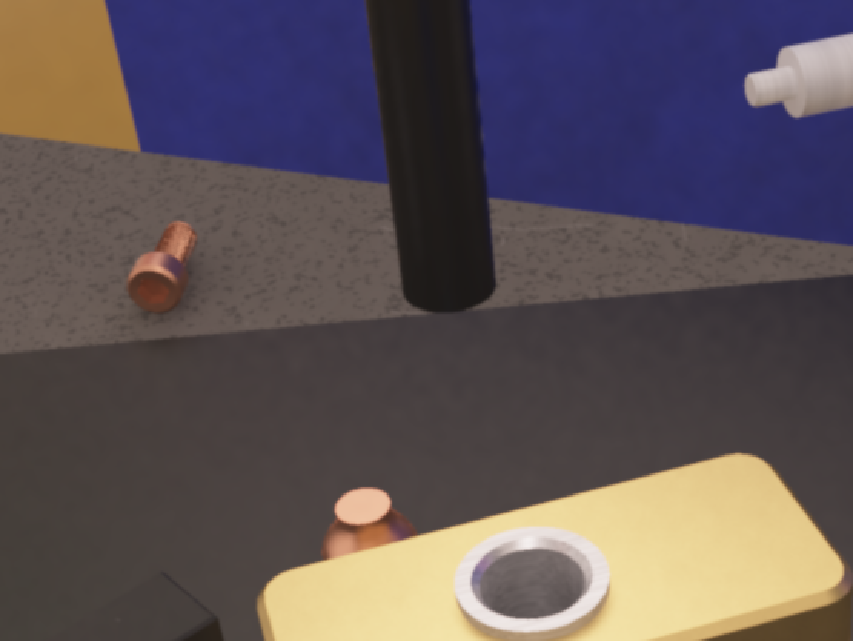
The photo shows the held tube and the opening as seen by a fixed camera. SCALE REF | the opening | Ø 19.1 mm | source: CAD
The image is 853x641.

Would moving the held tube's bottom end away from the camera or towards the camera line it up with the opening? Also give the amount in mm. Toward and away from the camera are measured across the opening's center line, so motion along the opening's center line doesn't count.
1.4 mm towards
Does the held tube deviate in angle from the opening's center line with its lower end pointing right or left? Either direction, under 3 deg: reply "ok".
ok
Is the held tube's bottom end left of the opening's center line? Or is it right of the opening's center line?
left
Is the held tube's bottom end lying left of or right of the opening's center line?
left
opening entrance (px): [531, 577]
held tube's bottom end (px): [449, 287]
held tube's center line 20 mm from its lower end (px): [437, 175]
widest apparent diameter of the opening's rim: 106 px
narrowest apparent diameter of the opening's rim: 71 px
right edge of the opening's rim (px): [584, 570]
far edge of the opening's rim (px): [526, 542]
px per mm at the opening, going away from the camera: 3.8
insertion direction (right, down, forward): [0.11, 0.84, 0.54]
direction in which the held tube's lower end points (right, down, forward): [0.09, 0.82, 0.56]
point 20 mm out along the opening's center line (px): [521, 488]
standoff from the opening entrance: 60.7 mm
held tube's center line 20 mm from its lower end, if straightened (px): [434, 174]
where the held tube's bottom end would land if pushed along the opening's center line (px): [487, 576]
